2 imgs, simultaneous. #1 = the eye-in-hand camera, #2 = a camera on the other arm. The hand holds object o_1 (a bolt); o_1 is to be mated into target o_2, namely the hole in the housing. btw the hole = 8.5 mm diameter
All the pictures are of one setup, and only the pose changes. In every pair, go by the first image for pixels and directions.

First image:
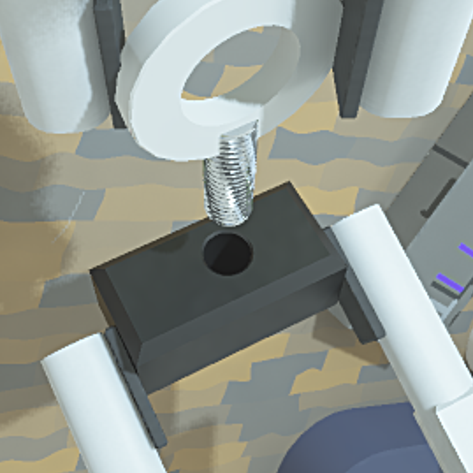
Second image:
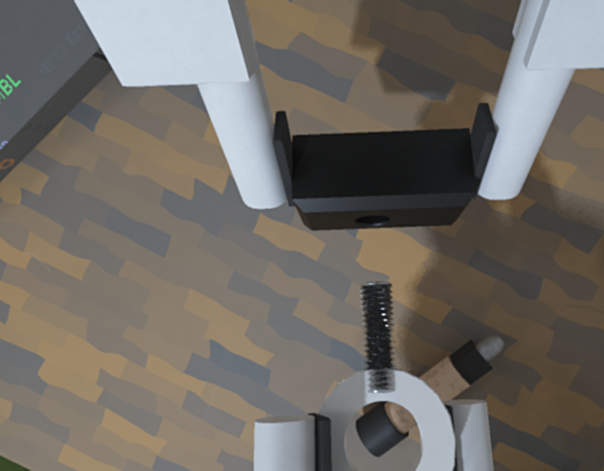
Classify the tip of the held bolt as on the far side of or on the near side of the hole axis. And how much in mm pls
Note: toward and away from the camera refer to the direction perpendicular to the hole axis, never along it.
0.0 mm
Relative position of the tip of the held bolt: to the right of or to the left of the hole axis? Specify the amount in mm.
0.0 mm
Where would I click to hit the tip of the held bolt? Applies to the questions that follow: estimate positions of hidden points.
x=228, y=206
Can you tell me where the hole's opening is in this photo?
x=227, y=252
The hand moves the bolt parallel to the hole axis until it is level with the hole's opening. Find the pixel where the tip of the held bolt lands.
x=227, y=252

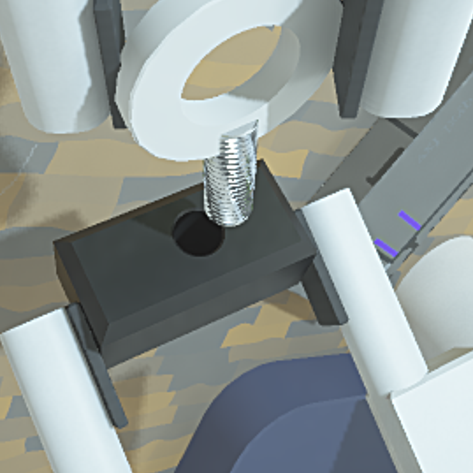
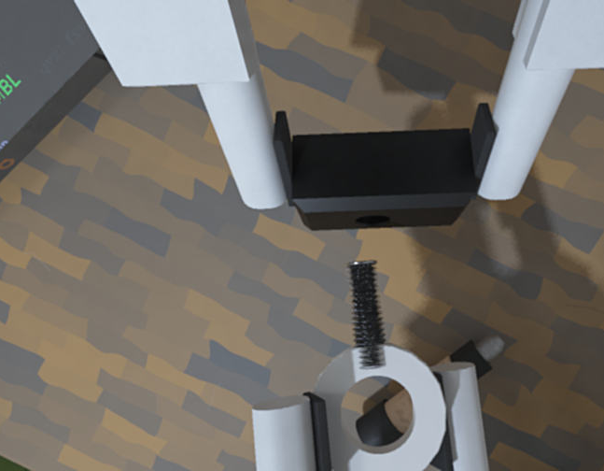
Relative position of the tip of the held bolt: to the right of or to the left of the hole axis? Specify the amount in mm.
Right, 3.6 mm
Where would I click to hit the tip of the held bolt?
x=228, y=206
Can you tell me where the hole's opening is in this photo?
x=198, y=231
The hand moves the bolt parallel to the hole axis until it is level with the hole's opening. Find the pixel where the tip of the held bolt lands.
x=219, y=232

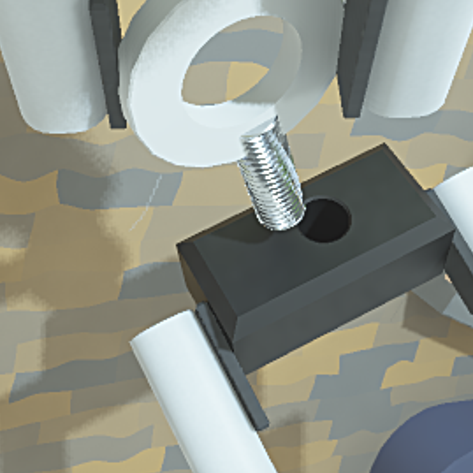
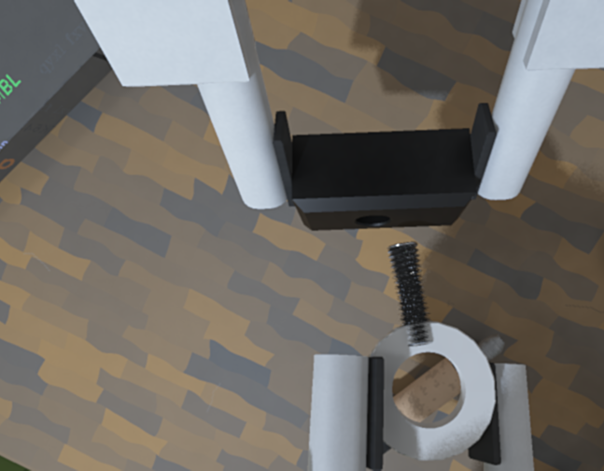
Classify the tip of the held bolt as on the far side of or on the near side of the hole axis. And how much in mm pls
Near side, 2.2 mm
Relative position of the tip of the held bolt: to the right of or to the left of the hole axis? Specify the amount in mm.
Left, 6.7 mm
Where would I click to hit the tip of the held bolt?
x=281, y=210
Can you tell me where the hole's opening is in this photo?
x=323, y=218
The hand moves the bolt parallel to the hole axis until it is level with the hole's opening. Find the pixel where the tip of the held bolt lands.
x=281, y=230

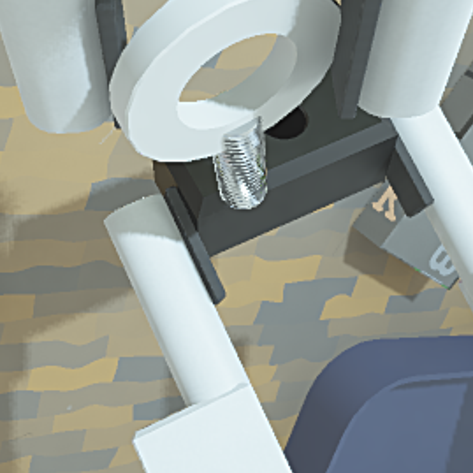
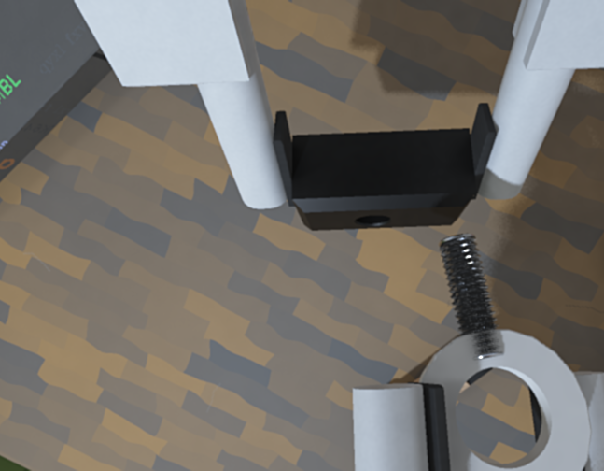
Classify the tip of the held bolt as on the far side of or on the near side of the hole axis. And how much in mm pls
Near side, 21.9 mm
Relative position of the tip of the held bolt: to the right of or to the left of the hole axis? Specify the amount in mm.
Left, 5.8 mm
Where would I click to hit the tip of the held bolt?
x=243, y=188
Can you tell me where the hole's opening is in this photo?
x=283, y=119
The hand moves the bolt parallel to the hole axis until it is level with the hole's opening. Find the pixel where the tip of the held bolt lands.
x=241, y=217
